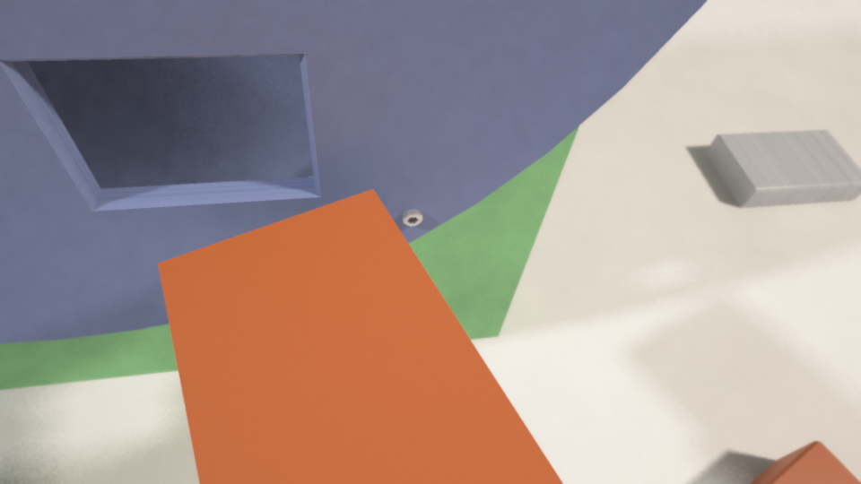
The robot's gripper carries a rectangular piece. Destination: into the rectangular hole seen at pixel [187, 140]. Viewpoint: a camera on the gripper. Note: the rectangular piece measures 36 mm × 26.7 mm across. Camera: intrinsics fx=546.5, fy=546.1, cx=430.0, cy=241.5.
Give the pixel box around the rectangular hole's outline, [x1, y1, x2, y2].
[9, 59, 315, 207]
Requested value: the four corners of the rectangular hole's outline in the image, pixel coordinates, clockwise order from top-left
x=9, y=65, x=299, y=59, x=315, y=193, x=95, y=207
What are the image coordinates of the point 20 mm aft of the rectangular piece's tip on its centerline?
x=323, y=356
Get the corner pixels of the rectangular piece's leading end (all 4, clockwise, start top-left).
x=167, y=260, x=365, y=192, x=380, y=280, x=217, y=345
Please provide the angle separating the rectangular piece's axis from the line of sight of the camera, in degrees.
47
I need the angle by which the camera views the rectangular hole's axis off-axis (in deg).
43
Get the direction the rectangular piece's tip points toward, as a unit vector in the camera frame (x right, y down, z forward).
[-0.44, -0.64, 0.63]
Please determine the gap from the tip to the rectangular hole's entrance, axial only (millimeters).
13.9
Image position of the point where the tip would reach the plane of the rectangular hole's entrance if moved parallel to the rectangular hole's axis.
x=288, y=214
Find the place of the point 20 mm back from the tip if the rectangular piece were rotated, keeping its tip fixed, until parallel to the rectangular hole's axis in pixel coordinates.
x=288, y=374
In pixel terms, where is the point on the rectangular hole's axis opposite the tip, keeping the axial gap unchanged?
x=178, y=203
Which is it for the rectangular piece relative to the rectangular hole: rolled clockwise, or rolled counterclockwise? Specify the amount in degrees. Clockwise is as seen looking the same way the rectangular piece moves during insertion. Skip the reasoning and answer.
5 degrees counterclockwise
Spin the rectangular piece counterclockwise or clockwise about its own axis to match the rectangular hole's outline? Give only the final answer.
clockwise
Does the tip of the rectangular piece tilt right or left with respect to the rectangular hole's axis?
left
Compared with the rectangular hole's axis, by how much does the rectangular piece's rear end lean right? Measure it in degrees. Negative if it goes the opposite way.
14
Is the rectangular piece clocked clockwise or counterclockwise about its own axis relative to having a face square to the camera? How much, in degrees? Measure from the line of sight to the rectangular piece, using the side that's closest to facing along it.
2 degrees clockwise
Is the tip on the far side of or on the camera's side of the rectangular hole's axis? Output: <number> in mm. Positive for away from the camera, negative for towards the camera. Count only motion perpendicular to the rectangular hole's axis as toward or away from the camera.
16.7
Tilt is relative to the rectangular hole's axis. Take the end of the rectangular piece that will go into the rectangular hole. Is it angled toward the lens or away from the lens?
Away from the lens
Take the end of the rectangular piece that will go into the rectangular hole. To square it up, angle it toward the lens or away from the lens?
Toward the lens
